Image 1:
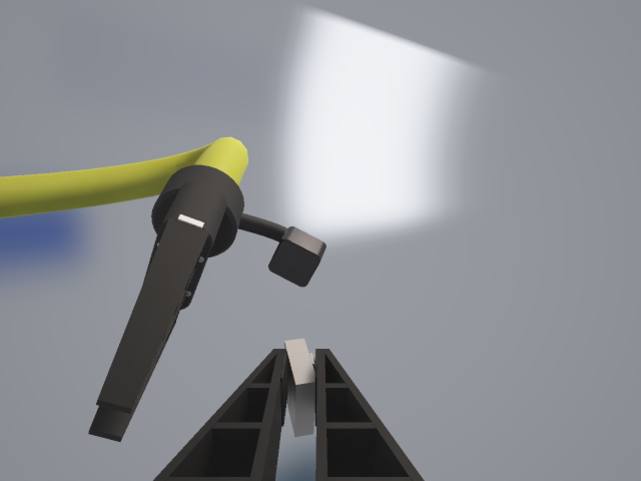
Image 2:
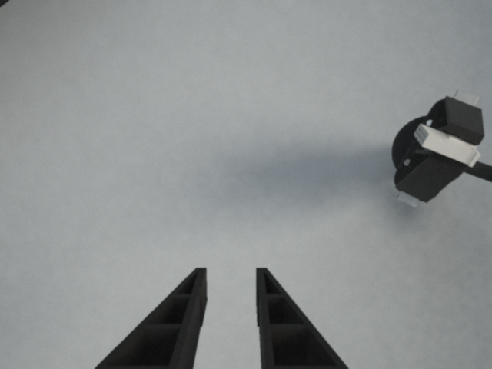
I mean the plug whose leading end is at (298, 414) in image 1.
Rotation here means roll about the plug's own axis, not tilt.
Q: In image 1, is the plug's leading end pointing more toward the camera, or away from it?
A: Away
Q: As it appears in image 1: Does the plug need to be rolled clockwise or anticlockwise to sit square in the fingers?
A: Clockwise
